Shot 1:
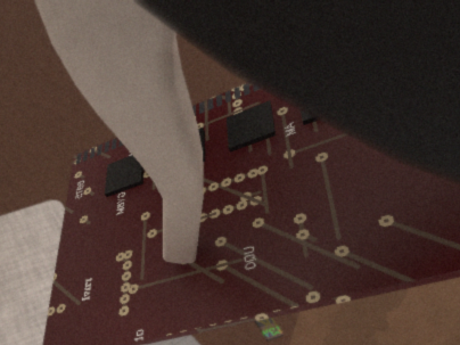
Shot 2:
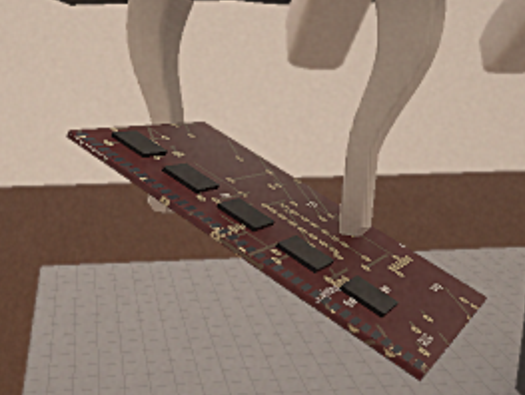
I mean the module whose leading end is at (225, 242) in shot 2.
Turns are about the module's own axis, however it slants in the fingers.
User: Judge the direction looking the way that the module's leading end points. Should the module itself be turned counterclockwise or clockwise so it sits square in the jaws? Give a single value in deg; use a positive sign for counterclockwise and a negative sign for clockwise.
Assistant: -26
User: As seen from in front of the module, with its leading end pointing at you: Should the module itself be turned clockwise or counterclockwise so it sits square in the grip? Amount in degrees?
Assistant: 26° counterclockwise
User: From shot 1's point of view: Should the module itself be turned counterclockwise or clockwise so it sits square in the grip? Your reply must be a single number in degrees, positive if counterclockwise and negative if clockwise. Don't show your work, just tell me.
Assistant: -26
